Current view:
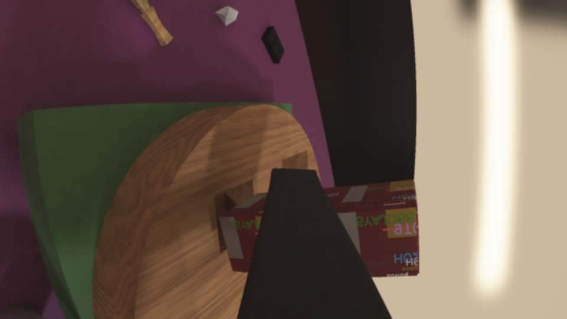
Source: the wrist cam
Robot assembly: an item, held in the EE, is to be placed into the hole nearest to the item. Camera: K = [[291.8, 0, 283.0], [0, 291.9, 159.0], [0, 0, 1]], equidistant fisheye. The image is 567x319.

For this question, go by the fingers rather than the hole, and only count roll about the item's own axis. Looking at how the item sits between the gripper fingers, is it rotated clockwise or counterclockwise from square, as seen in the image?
Clockwise
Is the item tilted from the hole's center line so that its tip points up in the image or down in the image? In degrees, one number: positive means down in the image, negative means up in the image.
8
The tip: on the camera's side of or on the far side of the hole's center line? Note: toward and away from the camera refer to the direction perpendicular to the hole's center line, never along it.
Camera's side
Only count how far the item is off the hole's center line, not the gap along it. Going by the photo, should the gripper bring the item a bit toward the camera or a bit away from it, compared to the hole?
A bit away from the camera, 14.1 mm.
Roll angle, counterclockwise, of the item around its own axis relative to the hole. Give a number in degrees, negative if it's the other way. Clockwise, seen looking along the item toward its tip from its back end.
1
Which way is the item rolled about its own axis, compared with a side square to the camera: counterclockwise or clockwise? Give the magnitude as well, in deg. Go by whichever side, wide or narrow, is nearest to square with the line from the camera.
23° counterclockwise
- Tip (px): [245, 229]
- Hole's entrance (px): [239, 212]
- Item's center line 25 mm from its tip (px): [289, 229]
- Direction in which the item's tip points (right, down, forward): [-0.90, 0.11, 0.42]
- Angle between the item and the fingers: 69°
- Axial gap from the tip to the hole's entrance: 13.7 mm
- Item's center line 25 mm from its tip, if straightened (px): [289, 237]
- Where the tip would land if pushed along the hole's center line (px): [223, 225]
